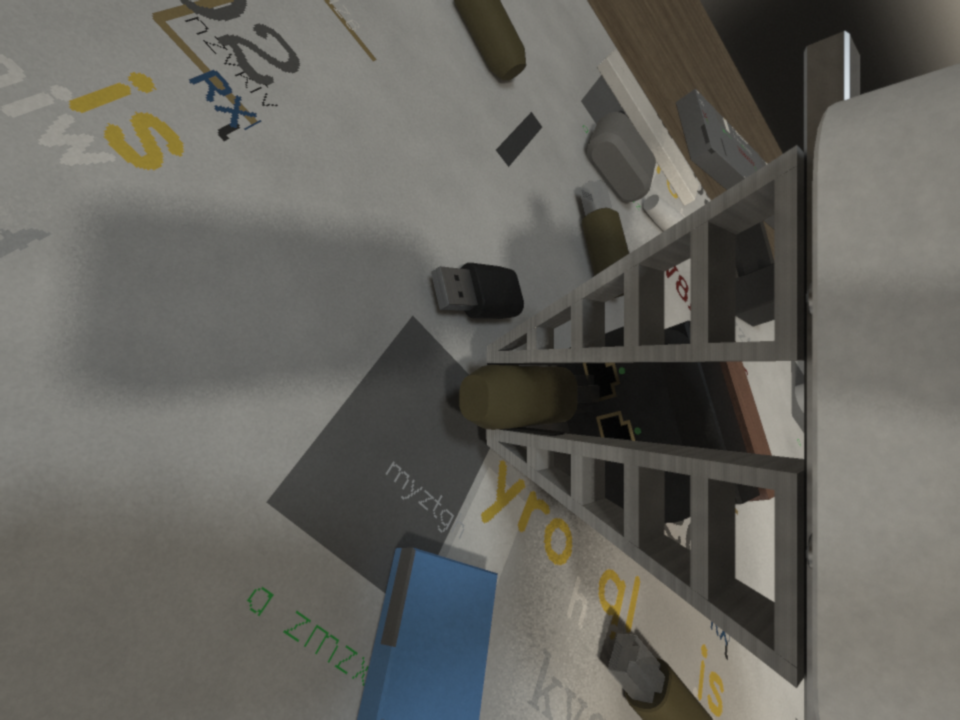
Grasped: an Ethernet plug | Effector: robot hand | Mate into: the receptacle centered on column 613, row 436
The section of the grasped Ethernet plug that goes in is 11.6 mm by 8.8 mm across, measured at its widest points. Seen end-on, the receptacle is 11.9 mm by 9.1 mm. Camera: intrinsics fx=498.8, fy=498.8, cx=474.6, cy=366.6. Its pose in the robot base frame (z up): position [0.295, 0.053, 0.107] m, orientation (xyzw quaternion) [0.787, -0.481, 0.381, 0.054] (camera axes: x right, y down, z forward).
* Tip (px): (584,393)
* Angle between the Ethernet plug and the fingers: 86.8 deg
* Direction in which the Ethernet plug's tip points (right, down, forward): [0.69, 0.01, 0.72]
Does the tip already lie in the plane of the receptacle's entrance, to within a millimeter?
Yes
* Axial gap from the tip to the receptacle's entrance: 0.5 mm
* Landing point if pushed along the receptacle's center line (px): (585,393)
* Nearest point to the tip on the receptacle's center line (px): (612,436)
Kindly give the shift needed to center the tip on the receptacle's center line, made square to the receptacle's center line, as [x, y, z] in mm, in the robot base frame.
[-12.6, -8.4, 6.2]
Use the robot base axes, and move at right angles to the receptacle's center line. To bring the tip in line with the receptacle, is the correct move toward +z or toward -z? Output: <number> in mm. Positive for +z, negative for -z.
6.2
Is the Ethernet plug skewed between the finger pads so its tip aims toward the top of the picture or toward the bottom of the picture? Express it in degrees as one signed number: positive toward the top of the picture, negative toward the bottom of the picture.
-0.8
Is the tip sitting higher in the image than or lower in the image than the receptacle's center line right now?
Higher
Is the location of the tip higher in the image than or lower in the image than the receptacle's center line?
Higher
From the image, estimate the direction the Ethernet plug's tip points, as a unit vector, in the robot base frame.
[0.55, -0.83, -0.06]
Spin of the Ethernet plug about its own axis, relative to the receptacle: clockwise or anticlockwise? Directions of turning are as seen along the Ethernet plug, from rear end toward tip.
Clockwise
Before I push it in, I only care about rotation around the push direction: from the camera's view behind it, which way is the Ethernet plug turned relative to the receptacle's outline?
Clockwise
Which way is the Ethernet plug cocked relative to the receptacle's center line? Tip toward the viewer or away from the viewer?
Away
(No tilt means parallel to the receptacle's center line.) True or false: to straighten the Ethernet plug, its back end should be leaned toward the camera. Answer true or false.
false
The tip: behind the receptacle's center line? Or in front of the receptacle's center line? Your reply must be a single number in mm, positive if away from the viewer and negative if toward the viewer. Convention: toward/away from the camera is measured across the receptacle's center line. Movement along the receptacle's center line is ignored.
8.0
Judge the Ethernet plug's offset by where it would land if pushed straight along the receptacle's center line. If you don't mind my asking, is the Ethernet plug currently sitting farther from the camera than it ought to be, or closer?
farther
